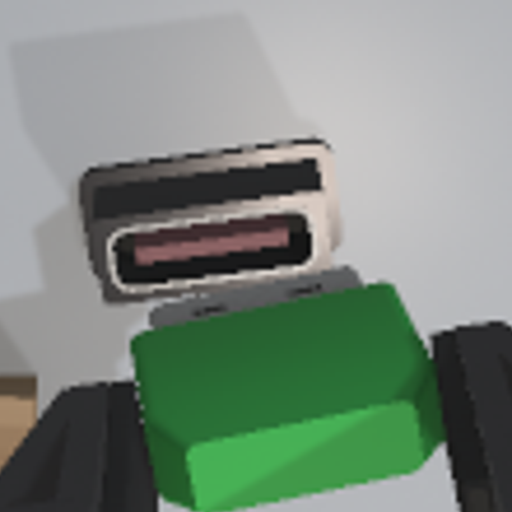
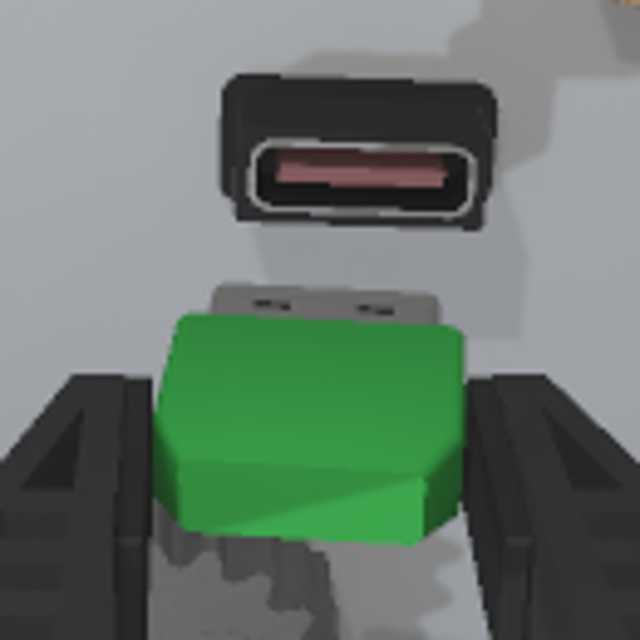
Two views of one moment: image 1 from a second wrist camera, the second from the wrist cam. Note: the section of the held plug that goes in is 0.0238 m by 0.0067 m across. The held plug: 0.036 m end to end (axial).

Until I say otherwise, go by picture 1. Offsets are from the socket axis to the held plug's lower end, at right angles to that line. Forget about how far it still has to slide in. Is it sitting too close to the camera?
Yes
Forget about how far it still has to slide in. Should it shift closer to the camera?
No
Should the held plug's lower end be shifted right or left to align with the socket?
Left
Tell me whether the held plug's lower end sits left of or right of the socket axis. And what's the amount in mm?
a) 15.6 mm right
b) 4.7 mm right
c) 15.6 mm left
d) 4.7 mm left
b
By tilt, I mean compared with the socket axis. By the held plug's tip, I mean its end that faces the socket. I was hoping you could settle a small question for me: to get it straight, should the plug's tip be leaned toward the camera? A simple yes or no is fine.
Yes
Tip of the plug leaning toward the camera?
No
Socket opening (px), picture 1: (212, 249)
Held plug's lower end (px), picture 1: (256, 311)
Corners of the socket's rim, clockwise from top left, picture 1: (109, 235), (307, 209), (314, 263), (119, 288)
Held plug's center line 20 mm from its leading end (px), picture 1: (282, 388)
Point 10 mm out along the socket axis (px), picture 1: (214, 285)
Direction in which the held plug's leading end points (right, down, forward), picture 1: [-0.10, -0.33, 0.94]
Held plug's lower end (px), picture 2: (325, 315)
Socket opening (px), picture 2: (362, 179)
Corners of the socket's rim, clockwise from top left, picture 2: (257, 144), (471, 152), (466, 212), (254, 205)
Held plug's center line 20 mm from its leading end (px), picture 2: (312, 413)
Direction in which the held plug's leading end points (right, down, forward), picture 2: [0.11, -0.42, 0.90]
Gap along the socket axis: 27.2 mm
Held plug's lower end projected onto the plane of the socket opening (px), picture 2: (316, 213)
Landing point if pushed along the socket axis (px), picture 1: (248, 211)
